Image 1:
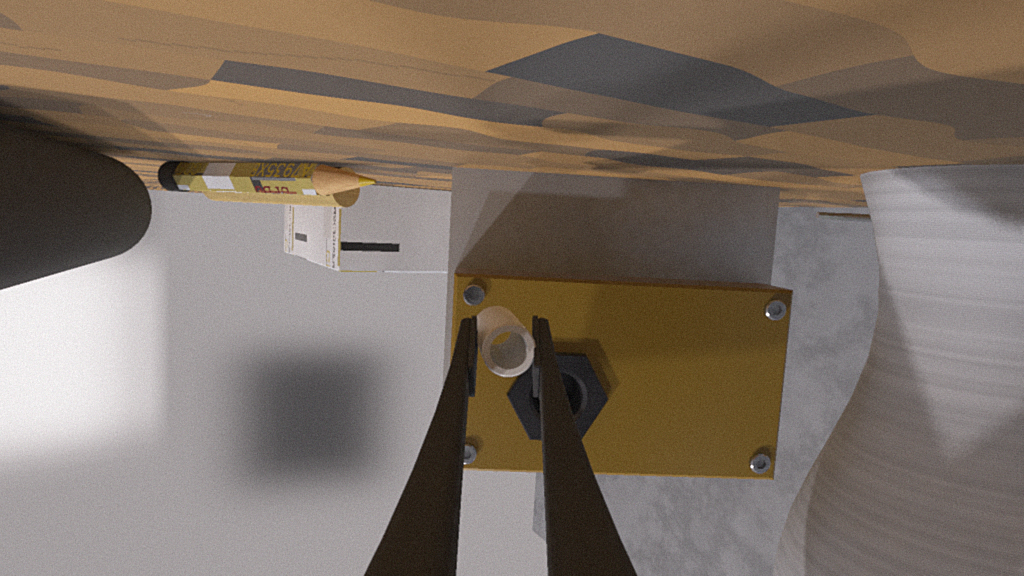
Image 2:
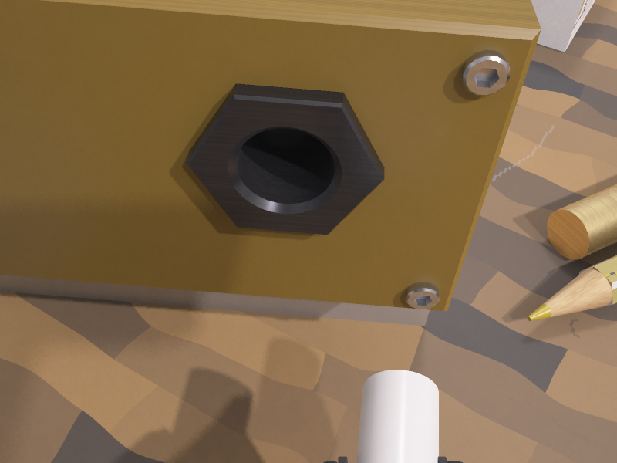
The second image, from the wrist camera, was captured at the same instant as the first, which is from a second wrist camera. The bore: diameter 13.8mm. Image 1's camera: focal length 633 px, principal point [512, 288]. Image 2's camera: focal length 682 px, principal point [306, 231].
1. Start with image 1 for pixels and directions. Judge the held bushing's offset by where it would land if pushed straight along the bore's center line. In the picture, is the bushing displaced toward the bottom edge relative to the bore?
No
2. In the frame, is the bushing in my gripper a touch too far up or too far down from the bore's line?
up
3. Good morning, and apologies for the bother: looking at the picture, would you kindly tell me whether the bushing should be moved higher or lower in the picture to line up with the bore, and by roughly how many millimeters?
Lower, by 22.5 mm
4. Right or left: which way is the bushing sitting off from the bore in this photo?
left
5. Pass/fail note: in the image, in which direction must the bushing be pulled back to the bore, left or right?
Right
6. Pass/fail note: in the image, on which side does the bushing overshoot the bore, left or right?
Left
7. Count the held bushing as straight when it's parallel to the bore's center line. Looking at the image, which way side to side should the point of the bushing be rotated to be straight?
Right
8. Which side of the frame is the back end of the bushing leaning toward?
Right
